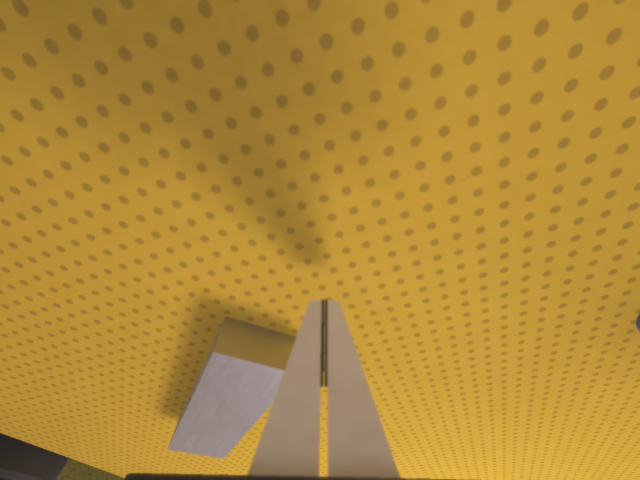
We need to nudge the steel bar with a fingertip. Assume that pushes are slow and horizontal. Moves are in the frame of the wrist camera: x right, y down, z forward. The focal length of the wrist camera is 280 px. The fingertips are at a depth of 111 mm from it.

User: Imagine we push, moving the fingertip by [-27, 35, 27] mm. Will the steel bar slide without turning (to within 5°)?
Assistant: Yes

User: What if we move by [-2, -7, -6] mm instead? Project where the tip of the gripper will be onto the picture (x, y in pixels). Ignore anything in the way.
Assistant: [318, 289]
